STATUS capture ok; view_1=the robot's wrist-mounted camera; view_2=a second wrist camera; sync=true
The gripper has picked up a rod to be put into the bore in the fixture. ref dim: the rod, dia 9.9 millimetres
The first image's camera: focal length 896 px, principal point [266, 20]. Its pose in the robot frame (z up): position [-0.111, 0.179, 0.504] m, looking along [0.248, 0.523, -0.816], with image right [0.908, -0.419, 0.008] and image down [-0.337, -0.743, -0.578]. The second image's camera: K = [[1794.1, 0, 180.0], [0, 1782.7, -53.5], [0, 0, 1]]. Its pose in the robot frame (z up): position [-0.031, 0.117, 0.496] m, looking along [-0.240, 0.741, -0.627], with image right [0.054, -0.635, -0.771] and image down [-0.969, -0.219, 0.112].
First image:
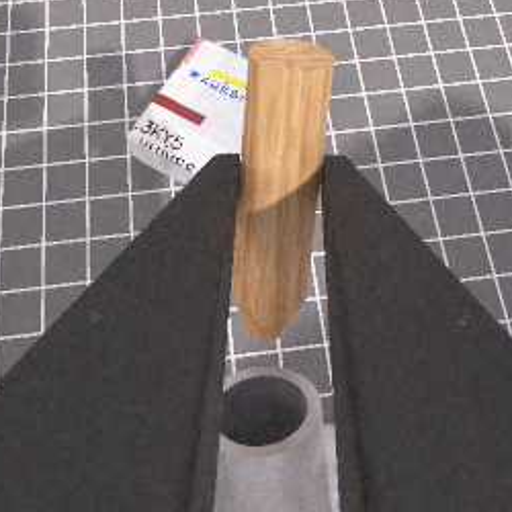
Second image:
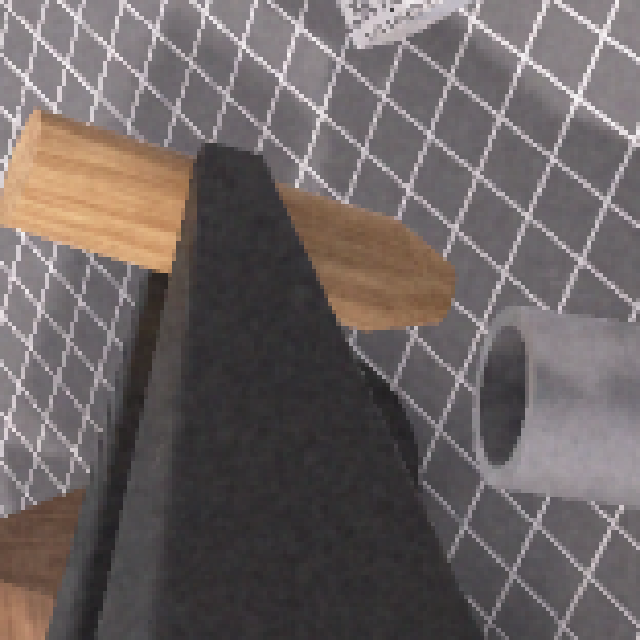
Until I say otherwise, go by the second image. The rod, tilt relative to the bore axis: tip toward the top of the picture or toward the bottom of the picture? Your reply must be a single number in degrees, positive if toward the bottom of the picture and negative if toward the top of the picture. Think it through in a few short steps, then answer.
Tip at [441, 292]
30 mm back along its center line: [114, 195]
If it were straight, that would be at [96, 239]
The difference has a component of 45.0 px toward the top of the picture
At about 12.17 px/mm, that's 45.0 / 12.17 = 3.7 mm
Its rear end leans asin(3.7 / 30) = 7° that way, so its tip points toward the bottom of the picture
So: 7

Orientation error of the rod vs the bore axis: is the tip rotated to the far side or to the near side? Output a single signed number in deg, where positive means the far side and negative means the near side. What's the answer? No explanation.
7

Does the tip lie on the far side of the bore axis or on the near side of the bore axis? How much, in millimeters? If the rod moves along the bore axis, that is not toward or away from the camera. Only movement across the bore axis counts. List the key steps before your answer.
The second image: tip at [441, 292], bore at [502, 395]
The first image: tip at [265, 326], bore at [260, 409]
Let g be the gap along the axis, d the offset away from the second image's camera, and s the offset downward in the second image
s ≈ -7.6 mm
In the second image it looks 6.0 mm out along the axis: 0.94 g + 0.33 d + 0.01 s = 6.0
In the first image it looks 1.9 mm across the axis (right is positive): -0.63 d - 0.78 s = 1.9
Solving: g = 4.2 mm, d = 6.4 mm
So: 6.4 mm to the far side
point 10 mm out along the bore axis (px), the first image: [252, 341]
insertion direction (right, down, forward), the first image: [0.10, 0.94, 0.33]
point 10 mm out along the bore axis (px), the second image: [384, 377]
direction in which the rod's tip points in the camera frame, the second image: [0.92, 0.31, 0.23]
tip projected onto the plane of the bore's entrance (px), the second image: [488, 300]
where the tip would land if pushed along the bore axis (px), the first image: [268, 353]

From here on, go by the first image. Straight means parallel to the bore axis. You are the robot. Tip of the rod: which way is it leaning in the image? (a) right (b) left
b

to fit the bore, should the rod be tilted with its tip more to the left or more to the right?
right
